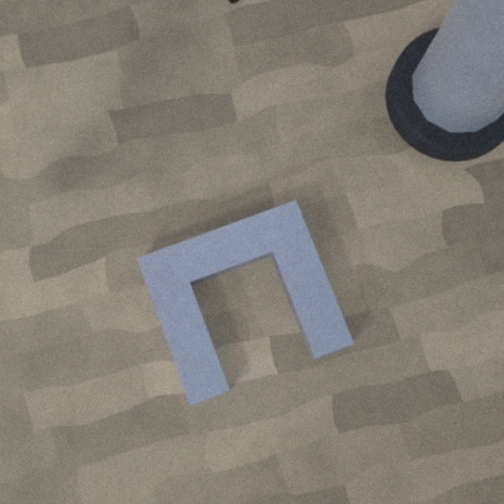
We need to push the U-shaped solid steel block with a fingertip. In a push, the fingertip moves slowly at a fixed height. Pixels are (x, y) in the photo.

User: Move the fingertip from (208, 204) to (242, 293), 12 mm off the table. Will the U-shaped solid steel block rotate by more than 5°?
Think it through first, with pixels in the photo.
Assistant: In the photo, it goes mostly down.
The center of mass is at (239, 290).
The push's line passes through the center of mass.
Pushing down, through the center of mass, slides it with almost no turn.
Answer: No.
